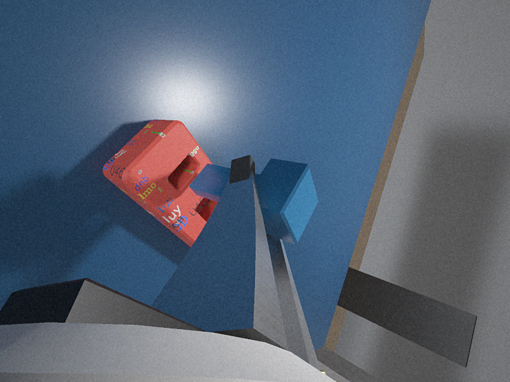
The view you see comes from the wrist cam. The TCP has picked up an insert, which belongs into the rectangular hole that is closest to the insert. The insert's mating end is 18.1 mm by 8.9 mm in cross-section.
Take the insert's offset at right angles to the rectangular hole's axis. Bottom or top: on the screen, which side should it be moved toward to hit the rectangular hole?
top
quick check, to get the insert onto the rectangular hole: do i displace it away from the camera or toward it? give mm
toward the camera, 6.9 mm
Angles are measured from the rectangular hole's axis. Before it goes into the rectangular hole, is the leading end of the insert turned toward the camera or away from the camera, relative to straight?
toward
